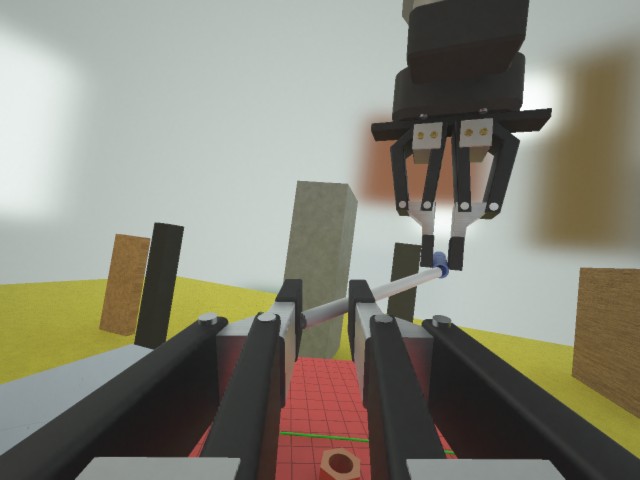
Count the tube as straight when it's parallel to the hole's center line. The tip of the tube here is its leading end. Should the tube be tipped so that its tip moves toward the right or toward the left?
Its tip should move toward the left.
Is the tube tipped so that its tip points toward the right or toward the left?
Its tip points toward the right.
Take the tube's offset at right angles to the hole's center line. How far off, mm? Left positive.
1.8 mm
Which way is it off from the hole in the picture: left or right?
Left
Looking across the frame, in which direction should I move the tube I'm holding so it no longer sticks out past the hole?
To the right.
